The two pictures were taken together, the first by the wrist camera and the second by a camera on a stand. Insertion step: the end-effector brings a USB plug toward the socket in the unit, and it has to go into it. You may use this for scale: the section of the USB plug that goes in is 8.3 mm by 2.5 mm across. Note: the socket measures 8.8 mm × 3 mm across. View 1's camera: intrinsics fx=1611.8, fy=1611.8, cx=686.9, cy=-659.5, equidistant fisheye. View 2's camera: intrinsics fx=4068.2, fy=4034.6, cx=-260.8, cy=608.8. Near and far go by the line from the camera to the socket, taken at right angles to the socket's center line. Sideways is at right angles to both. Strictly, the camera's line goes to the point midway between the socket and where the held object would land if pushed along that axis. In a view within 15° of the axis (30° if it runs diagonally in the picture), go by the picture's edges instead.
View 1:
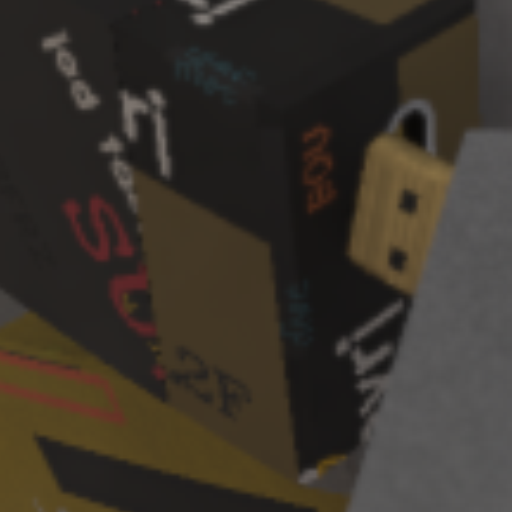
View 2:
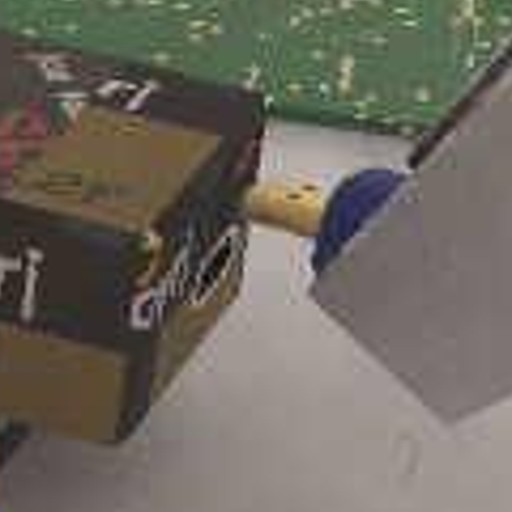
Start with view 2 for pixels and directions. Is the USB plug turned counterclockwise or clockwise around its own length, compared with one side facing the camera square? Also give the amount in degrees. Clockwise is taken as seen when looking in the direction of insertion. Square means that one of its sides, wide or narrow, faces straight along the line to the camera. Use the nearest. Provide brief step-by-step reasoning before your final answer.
Across its leading end, its midline runs from (253, 211) to (260, 180)
Square to the camera, that would run from (251, 212) to (261, 180)
So it's rolled about 15° counterclockwise
=> 15° counterclockwise
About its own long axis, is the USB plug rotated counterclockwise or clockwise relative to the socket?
Clockwise
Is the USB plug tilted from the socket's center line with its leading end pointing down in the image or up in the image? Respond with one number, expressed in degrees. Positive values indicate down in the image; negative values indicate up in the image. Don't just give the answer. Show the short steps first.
Leading end at (256, 196)
10 mm back along its center line: (380, 232)
If it were straight, that would be at (384, 227)
The difference has a component of 5.6 px down in the image
At about 13.39 px/mm, that's 5.6 / 13.39 = 0.4 mm
Its rear end leans asin(0.4 / 10) = 2° that way, so its leading end points up in the image
=> -2
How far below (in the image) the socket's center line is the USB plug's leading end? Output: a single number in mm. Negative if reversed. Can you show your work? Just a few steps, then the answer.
Leading end at (256, 196), socket at (214, 266)
Gap along the axis ≈ 1.8 mm
Pushed straight in, it lands at (234, 190)
Its miss has a component of 78.4 px up in the image
Scale that way ≈ 13.18 px/mm
Offset = 78.4 / 13.18 = 5.9 mm
=> -5.9
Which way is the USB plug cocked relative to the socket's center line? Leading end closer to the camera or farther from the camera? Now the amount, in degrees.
5° farther
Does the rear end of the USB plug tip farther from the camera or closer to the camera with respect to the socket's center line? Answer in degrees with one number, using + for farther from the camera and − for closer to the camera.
-5
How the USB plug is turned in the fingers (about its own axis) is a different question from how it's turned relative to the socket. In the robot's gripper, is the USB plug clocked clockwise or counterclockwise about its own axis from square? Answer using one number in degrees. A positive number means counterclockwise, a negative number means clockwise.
-23
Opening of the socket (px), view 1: (410, 175)
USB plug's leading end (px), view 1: (369, 196)
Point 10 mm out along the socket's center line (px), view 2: (340, 298)
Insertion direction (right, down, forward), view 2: [-0.91, -0.27, 0.30]
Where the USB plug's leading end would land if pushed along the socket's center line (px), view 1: (343, 184)
